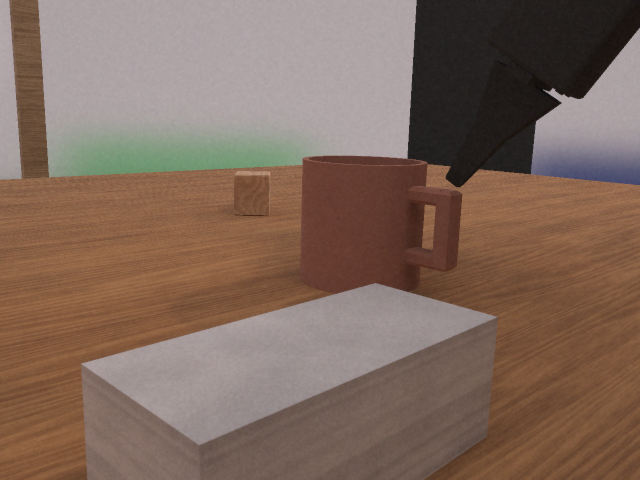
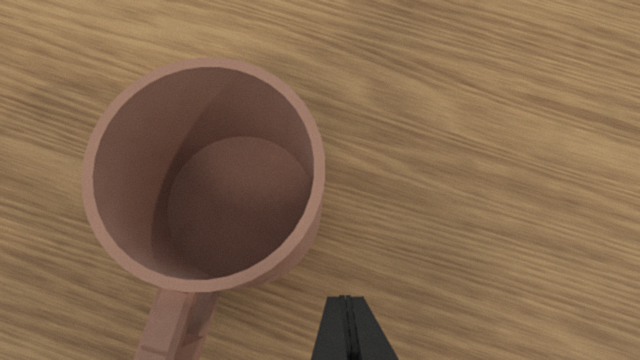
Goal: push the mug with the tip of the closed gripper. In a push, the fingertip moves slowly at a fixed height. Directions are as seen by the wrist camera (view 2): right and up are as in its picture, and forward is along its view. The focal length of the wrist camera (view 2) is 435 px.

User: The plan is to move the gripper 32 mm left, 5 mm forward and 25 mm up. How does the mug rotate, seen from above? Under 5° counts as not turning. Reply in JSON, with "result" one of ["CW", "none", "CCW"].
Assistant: {"result": "none"}

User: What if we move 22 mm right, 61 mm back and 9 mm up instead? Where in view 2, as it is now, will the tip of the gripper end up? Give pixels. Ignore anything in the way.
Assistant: [483, 358]

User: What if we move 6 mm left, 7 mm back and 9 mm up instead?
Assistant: [324, 284]

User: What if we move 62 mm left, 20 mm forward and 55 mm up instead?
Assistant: [172, 142]

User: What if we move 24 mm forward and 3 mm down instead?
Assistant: [341, 296]
